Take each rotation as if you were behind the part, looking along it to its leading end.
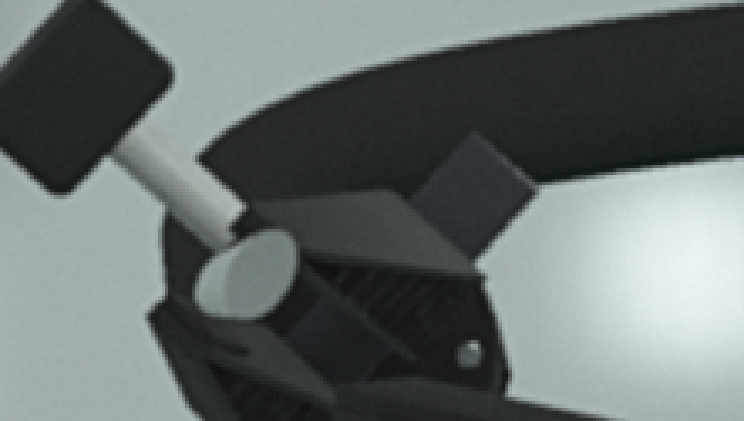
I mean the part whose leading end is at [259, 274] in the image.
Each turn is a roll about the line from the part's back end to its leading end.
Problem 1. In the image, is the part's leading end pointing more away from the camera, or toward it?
Toward

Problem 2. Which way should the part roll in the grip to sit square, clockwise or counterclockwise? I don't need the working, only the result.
Counterclockwise
